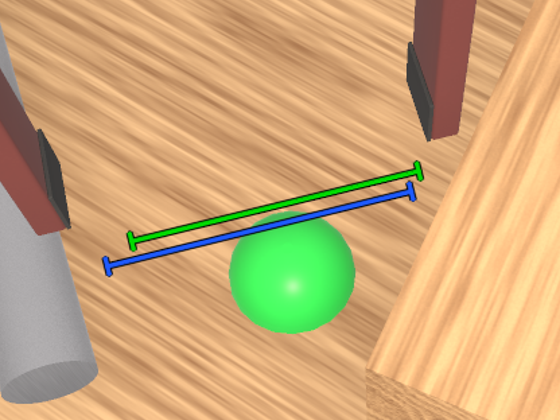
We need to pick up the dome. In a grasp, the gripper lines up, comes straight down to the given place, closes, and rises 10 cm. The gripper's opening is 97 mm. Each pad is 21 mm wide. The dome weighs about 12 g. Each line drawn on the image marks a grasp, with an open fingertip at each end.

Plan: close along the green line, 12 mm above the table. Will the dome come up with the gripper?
No.
